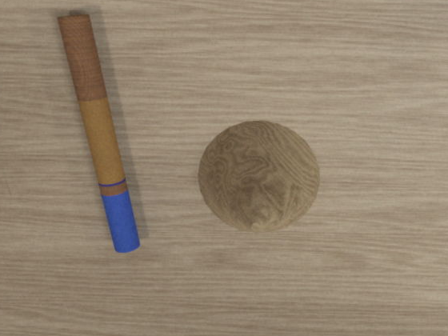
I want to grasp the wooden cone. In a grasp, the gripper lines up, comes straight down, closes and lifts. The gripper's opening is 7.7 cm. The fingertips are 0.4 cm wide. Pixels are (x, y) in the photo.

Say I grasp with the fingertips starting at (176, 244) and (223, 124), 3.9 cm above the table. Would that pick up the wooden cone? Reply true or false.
false
